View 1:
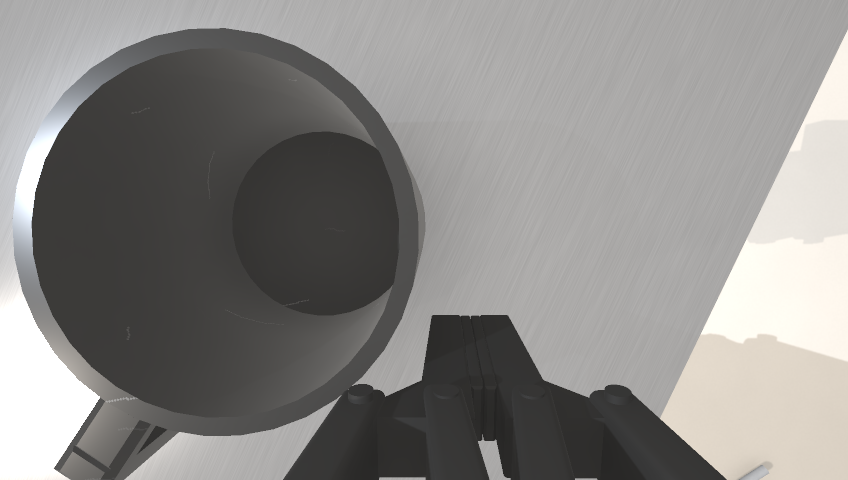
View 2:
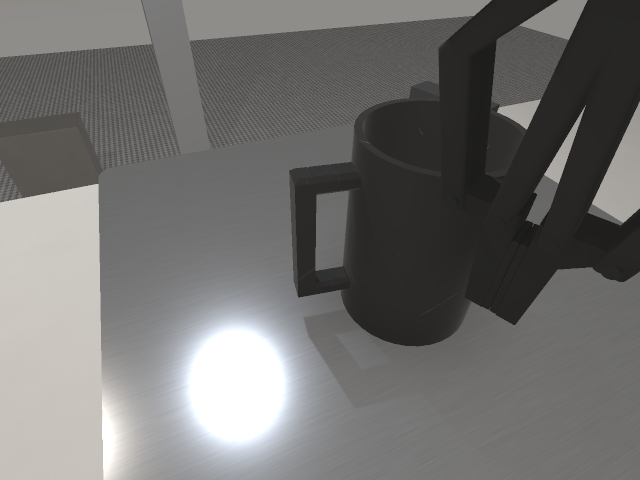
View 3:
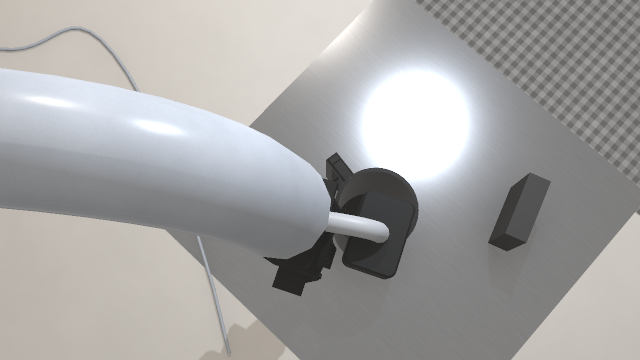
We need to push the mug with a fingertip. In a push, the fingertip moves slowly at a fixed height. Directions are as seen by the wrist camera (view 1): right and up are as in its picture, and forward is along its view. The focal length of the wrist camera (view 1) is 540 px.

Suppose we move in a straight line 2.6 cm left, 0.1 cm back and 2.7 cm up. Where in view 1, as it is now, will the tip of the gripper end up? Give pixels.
(368, 234)

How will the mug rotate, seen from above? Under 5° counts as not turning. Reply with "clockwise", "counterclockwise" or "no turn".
counterclockwise
